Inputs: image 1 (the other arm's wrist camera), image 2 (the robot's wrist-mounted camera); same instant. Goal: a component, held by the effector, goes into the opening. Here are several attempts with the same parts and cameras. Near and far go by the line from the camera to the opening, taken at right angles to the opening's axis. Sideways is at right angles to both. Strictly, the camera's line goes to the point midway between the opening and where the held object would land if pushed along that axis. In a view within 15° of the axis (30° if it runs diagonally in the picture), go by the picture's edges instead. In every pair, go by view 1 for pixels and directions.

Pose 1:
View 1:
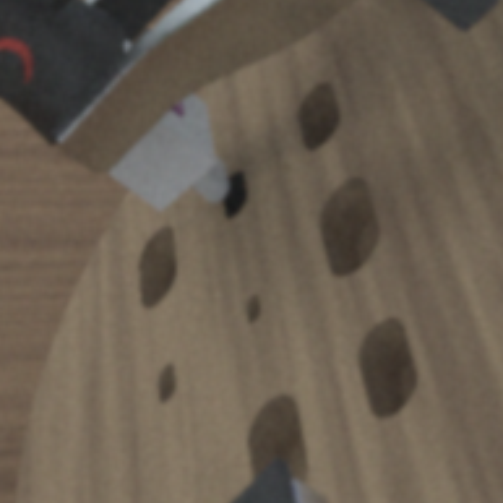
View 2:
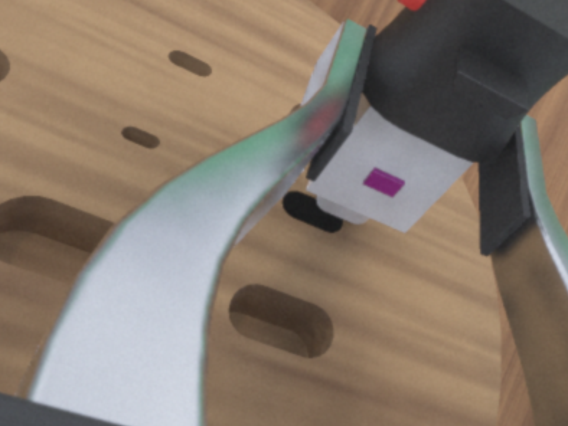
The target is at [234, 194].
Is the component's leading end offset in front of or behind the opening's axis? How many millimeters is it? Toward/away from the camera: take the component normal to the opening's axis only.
Behind, 4.9 mm
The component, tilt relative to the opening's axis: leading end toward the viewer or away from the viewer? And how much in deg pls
Away, 3°
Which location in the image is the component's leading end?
[218, 182]

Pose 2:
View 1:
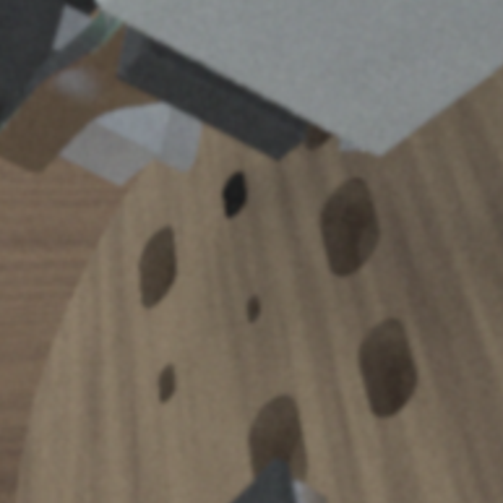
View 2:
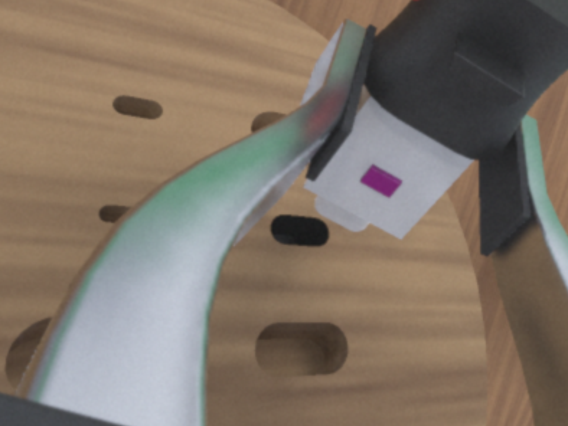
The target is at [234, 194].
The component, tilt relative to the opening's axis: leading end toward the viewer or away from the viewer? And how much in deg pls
Toward, 3°
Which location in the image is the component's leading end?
[192, 147]

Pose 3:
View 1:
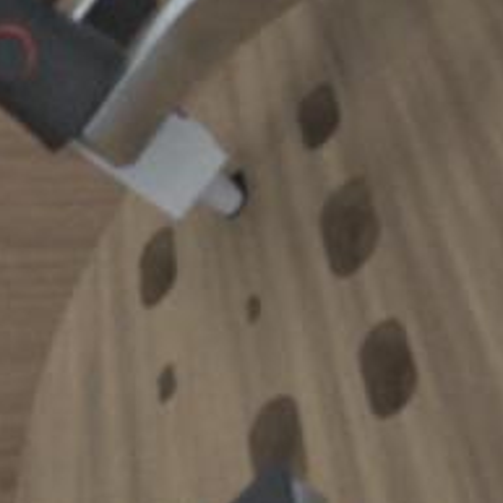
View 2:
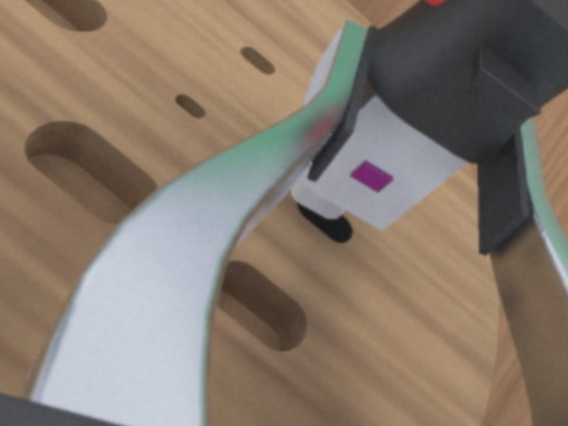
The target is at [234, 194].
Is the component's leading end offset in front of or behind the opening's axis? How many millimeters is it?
In front, 3.1 mm
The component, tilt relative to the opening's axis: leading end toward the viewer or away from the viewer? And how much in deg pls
Toward, 5°
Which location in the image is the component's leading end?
[229, 199]

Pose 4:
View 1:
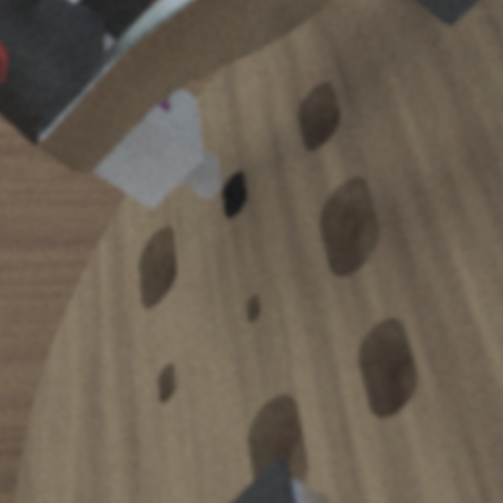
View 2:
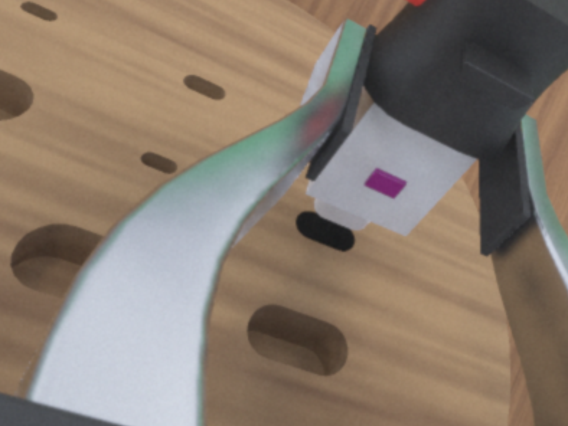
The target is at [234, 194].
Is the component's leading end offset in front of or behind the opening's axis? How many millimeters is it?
0.0 mm
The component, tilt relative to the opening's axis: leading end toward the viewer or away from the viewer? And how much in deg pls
0°
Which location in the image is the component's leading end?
[211, 178]

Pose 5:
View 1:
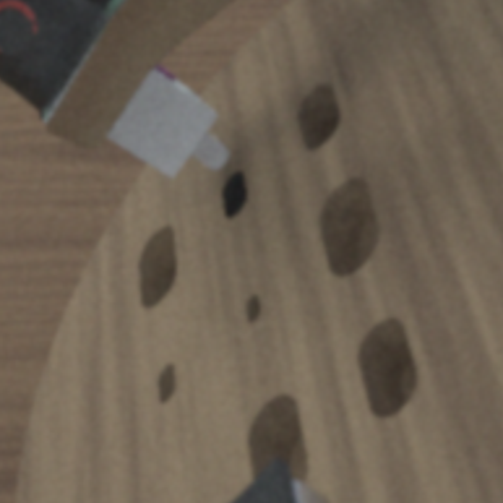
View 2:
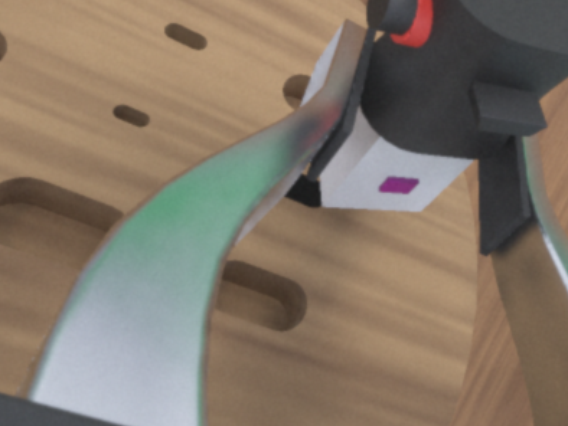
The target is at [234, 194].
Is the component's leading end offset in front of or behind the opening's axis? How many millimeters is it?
Behind, 8.0 mm
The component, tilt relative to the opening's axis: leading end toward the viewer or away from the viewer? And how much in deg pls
Away, 2°
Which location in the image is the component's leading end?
[215, 154]
